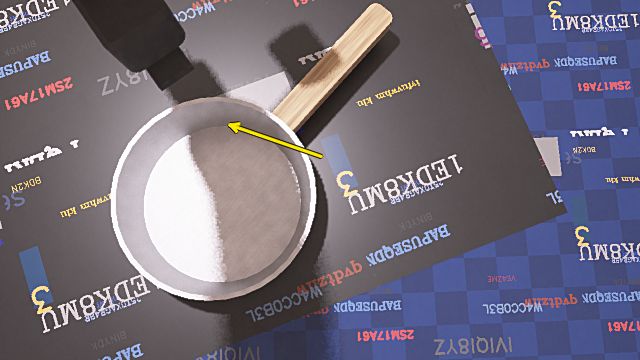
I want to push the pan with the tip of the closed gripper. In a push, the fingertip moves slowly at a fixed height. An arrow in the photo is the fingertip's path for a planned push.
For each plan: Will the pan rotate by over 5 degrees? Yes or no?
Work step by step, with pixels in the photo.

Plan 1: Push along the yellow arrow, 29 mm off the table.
Center of mass: [227, 191]
Path: [321, 156] to [230, 125]
Looking along the push, its line passes 50 mm right of the center of mass.
Pushing on the right turns it counterclockwise.
Answer: Yes
